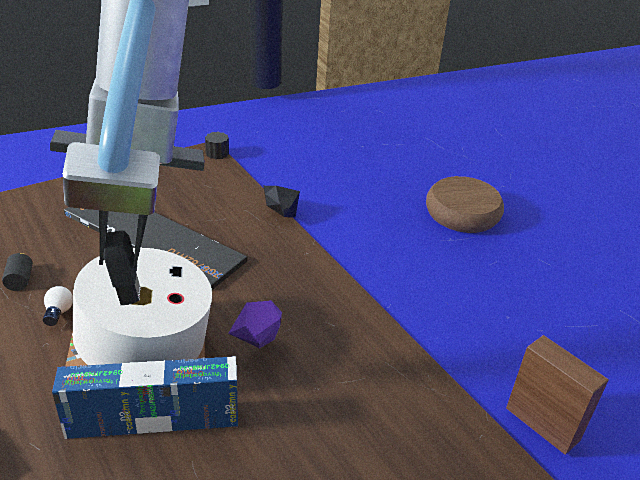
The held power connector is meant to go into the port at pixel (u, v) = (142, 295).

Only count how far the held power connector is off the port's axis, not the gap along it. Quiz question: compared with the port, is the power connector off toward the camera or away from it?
Toward it
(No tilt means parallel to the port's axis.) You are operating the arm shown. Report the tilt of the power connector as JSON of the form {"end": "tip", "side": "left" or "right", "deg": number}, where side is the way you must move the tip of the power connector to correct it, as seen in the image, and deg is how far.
{"end": "tip", "side": "left", "deg": 16}
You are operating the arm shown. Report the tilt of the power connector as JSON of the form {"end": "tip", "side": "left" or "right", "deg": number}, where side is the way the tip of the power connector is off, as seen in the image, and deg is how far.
{"end": "tip", "side": "right", "deg": 16}
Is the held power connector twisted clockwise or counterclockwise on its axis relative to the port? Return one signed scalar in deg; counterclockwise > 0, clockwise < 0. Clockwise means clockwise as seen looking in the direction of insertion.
0
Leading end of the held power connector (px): (131, 295)
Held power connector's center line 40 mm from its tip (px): (117, 250)
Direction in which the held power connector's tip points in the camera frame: [0.04, 0.78, 0.62]
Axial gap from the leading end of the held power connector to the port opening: 26.3 mm
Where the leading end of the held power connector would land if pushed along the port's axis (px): (128, 322)
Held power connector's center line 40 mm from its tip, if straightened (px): (134, 250)
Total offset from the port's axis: 30.4 mm
